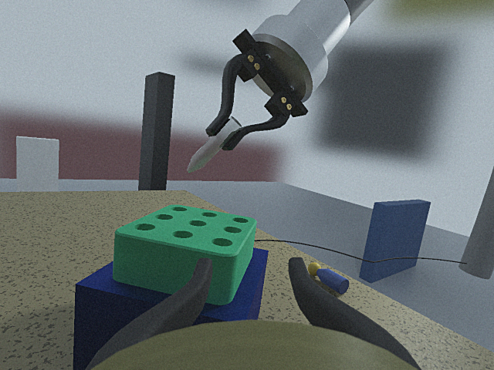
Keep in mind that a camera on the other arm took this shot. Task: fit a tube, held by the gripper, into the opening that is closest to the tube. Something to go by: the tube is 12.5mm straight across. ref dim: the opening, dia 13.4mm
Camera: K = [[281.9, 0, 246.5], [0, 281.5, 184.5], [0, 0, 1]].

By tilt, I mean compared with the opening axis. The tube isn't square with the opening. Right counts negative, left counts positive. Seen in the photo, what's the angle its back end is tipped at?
-38°
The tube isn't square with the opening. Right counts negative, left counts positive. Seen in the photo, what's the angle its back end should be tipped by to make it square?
38°
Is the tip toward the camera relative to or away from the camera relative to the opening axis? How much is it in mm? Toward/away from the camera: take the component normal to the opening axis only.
Unclear from this view: somewhere between 7 mm toward and 7 mm away. A closer look or another angle would help.
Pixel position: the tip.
[188, 171]
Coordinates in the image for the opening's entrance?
[179, 209]
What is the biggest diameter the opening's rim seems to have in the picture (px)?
16 px
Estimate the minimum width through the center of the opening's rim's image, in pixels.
4 px
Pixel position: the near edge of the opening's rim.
[178, 211]
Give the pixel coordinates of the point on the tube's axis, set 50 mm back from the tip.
[229, 128]
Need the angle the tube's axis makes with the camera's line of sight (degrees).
85°
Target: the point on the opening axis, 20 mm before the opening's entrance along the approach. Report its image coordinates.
[181, 186]
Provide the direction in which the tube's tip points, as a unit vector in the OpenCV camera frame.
[-0.69, 0.72, -0.03]
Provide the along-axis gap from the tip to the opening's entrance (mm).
32 mm
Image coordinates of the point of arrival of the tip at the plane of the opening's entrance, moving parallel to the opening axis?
[184, 209]
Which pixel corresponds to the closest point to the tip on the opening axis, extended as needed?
[182, 171]
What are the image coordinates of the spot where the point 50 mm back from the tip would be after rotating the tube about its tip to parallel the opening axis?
[193, 110]
